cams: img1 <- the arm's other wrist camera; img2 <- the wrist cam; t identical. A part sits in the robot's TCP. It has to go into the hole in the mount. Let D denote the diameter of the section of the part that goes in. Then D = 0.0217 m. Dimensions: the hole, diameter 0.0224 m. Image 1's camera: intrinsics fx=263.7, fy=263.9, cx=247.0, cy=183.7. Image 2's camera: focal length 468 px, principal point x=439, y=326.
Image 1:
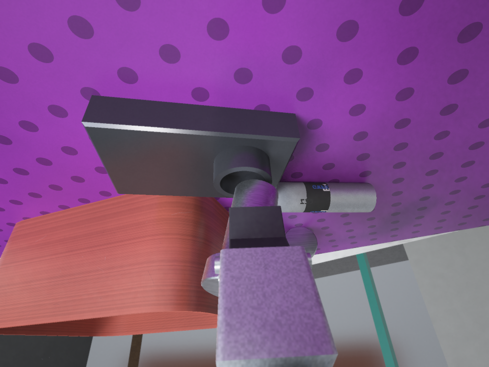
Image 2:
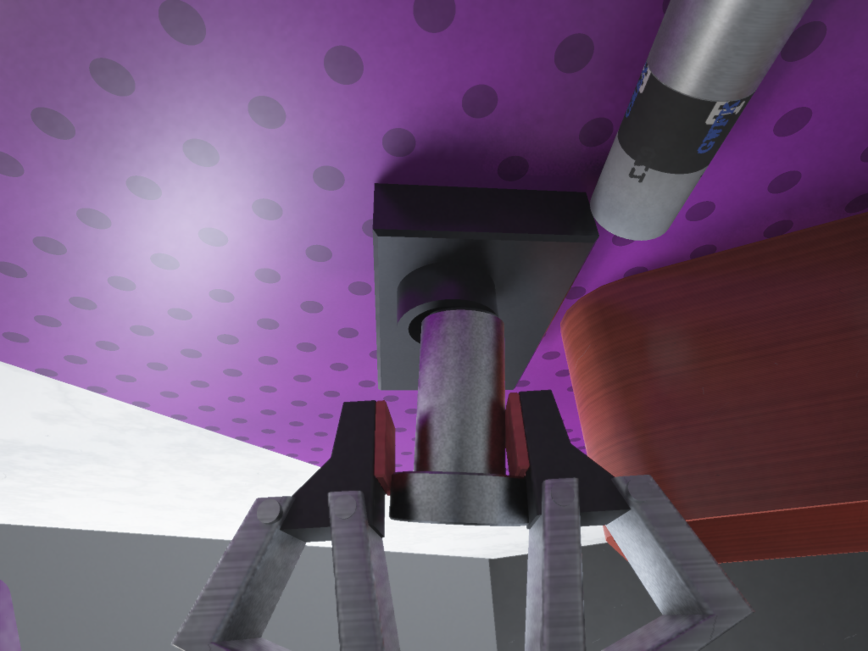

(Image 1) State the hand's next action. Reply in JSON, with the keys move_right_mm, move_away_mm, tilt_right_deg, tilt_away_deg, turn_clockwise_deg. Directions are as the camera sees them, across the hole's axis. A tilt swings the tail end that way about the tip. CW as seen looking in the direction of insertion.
{"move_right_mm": -6.7, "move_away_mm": -4.3, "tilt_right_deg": 11, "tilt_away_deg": 6, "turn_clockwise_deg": 0}
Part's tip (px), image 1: x=256, y=191
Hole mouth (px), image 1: x=242, y=183
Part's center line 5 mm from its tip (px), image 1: x=255, y=199
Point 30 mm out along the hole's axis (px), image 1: x=245, y=243
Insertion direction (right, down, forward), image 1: [-0.05, -0.85, 0.53]
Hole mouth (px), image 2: x=448, y=328
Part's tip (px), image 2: x=462, y=321
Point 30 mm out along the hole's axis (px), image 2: x=455, y=432
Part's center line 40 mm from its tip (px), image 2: x=459, y=480
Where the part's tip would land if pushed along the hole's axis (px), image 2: x=462, y=314
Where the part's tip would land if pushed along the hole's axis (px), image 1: x=256, y=187
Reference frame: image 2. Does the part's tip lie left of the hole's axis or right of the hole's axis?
Right
